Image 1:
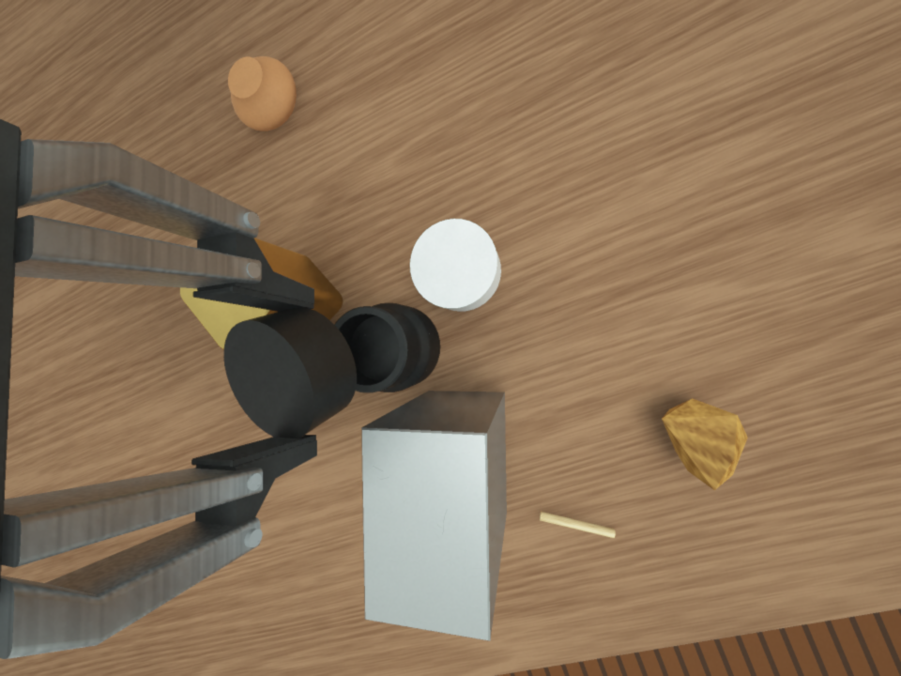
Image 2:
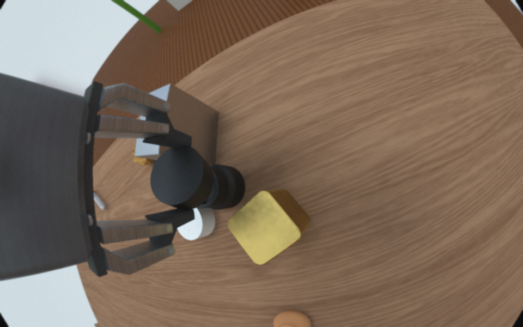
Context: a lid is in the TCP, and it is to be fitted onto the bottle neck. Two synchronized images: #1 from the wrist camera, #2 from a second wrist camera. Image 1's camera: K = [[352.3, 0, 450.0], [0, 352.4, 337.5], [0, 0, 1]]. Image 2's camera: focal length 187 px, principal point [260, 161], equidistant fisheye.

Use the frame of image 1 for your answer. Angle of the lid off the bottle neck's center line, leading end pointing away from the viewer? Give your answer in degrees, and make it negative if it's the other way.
-16

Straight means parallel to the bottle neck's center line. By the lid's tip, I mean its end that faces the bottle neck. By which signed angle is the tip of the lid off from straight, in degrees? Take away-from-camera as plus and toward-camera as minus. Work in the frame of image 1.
-16°

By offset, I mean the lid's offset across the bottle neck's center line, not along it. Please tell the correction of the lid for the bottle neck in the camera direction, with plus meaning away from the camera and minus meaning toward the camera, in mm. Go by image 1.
-9.8 mm

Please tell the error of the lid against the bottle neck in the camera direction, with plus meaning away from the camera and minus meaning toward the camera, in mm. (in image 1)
+9.8 mm

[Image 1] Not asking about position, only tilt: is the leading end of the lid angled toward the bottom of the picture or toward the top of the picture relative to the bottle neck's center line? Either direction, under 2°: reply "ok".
up

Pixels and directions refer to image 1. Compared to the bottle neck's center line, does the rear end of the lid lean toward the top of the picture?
no
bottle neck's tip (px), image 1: [365, 349]
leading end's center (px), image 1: [312, 362]
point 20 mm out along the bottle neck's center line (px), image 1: [342, 351]
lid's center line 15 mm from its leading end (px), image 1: [279, 376]
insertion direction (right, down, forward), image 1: [0.22, -0.01, 0.98]
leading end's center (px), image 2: [188, 182]
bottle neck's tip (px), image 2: [200, 186]
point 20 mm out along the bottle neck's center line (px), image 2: [185, 186]
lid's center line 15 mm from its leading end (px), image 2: [178, 176]
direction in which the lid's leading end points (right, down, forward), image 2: [0.11, 0.40, 0.91]
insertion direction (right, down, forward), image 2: [0.38, 0.12, 0.92]
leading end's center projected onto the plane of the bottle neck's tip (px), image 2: [208, 183]
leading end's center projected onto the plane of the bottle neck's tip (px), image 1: [346, 357]
